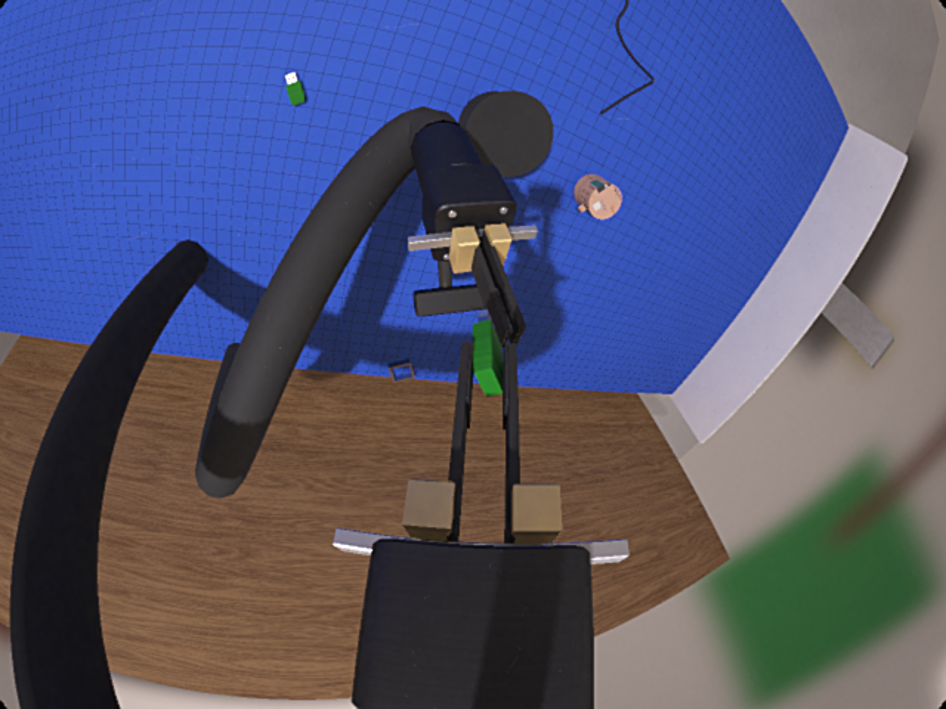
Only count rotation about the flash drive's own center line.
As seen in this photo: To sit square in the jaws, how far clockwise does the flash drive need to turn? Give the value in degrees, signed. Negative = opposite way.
19
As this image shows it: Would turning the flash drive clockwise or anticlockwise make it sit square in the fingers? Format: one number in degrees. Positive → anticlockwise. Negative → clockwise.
-19
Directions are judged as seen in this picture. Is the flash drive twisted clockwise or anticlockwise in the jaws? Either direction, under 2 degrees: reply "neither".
Anticlockwise
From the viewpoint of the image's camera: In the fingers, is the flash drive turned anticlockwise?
Yes
